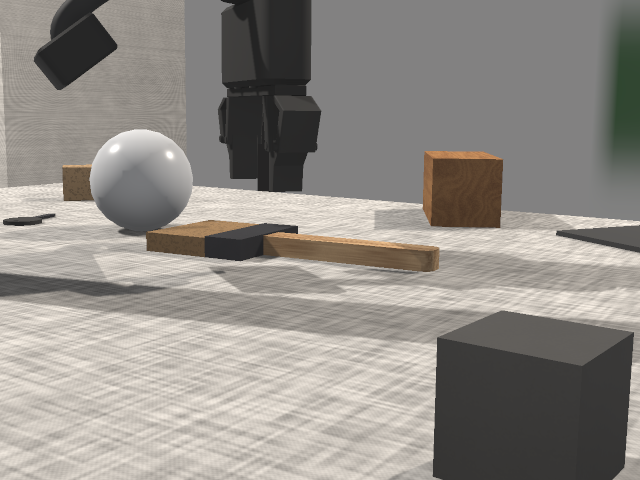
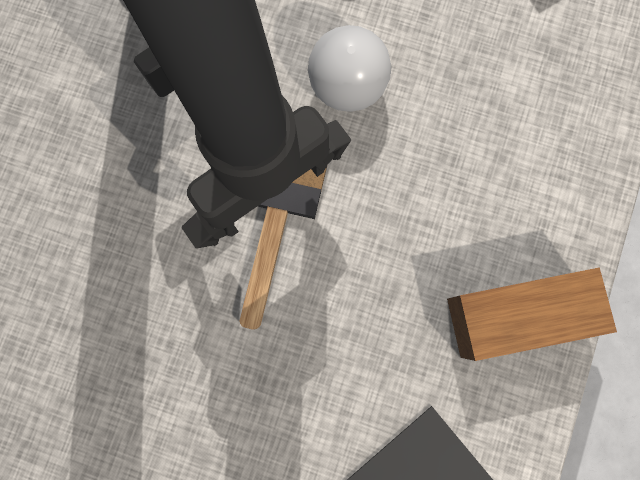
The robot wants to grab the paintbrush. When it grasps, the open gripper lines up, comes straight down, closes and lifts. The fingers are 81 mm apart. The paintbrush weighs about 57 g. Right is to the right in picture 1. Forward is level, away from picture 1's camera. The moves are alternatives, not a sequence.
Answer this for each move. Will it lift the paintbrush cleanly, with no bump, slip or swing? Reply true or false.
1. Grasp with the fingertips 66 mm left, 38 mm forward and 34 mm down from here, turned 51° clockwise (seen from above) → false
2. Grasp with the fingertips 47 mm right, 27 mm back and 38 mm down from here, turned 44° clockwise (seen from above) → true
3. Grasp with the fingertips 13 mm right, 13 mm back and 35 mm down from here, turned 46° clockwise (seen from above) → true
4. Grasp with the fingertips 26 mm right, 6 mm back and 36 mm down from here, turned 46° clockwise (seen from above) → true
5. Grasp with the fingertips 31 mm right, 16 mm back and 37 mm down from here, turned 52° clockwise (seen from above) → true
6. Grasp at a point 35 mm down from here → false
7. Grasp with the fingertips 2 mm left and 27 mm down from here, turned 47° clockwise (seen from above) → false
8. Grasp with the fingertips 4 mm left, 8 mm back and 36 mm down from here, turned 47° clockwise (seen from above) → false
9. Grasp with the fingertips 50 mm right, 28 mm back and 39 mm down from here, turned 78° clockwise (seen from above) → true
